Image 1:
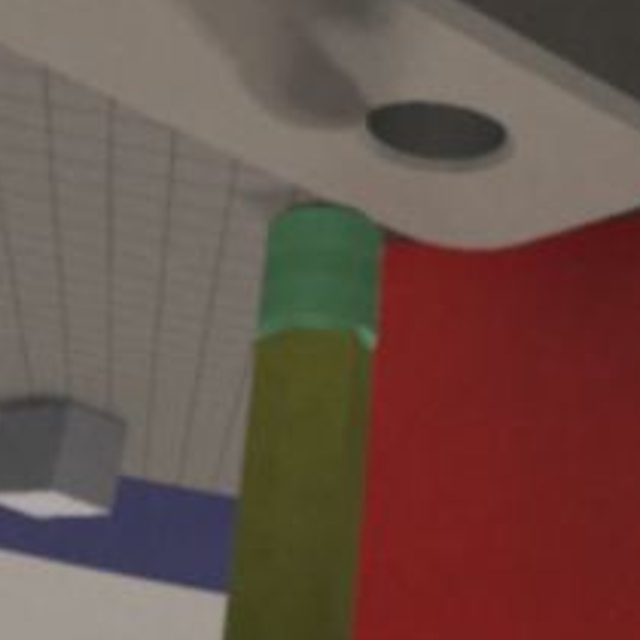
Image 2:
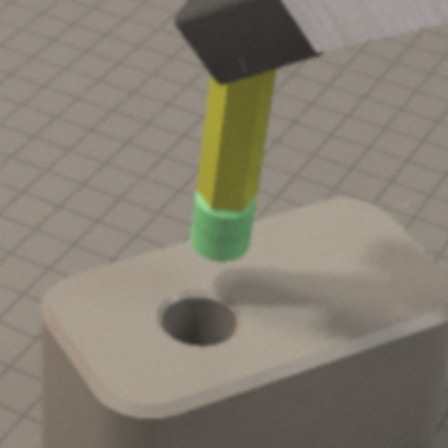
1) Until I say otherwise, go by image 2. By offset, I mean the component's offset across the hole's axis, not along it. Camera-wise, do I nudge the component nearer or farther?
nearer

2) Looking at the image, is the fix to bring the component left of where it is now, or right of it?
The fix is to bring it left.

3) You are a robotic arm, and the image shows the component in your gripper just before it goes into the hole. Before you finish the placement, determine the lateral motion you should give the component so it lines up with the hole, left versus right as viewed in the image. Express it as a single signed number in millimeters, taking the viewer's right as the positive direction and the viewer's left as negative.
-2.4 mm

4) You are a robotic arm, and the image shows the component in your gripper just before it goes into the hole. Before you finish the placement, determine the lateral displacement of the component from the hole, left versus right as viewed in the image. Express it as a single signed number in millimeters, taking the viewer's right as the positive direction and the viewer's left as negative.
+2.4 mm

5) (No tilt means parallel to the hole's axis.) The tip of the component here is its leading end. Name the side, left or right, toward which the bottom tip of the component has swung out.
left

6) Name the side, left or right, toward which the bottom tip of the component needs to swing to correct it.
right

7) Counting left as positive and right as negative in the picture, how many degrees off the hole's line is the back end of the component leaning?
-2°

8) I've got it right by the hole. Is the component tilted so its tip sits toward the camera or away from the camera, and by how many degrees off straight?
Tip away from the camera, 5°

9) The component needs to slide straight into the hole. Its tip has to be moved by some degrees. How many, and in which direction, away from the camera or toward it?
5 degrees, toward the camera.

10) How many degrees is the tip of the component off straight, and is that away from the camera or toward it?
5°, away from the camera
